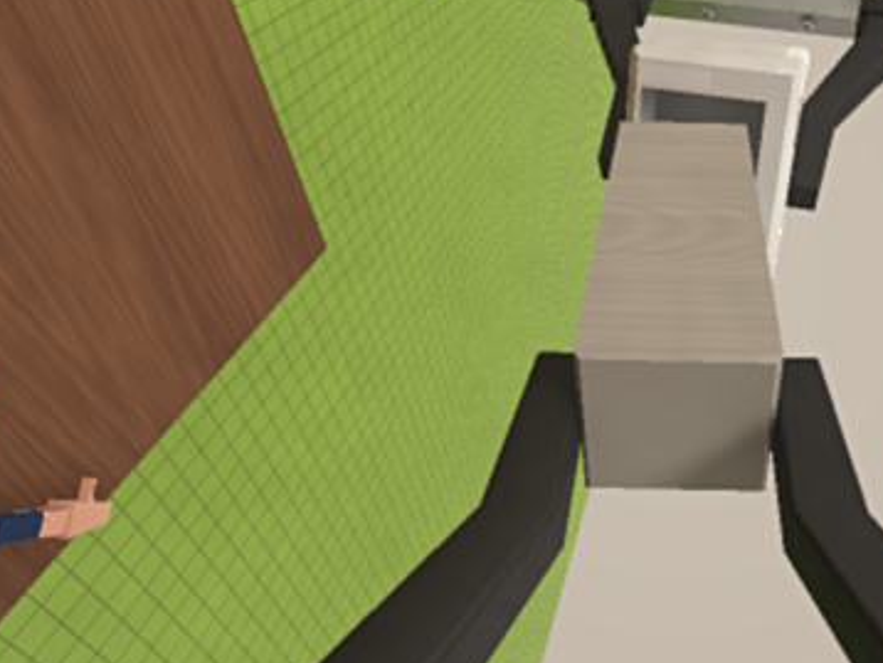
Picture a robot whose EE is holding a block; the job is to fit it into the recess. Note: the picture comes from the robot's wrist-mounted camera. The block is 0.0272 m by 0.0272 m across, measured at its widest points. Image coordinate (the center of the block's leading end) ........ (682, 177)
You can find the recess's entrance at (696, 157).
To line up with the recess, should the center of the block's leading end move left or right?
Right
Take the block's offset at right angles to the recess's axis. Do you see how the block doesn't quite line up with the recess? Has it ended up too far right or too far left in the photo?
It's ended up too far left.
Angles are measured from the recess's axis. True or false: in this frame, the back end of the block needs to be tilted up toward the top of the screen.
True
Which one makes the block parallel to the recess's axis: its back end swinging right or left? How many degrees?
Left, 9°
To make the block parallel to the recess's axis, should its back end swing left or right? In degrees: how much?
Left, 9°
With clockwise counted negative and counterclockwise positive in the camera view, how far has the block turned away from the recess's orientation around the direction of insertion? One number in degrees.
+3°
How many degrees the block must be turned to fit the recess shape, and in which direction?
3° clockwise
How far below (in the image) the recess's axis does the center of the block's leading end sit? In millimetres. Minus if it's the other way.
3.4
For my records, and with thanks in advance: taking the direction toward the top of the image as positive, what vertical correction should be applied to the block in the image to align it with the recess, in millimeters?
+3.4 mm
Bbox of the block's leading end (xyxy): [624, 123, 742, 227]
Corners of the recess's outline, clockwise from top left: (641, 86), (766, 102), (749, 225), (632, 207)
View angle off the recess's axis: 14°
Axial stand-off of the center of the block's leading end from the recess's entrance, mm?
Can't tell exactly from nearly end-on: roughly 2 to 20 mm. A side view would help.
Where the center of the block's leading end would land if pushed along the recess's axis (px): (687, 171)
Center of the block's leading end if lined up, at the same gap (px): (691, 163)
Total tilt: 17°
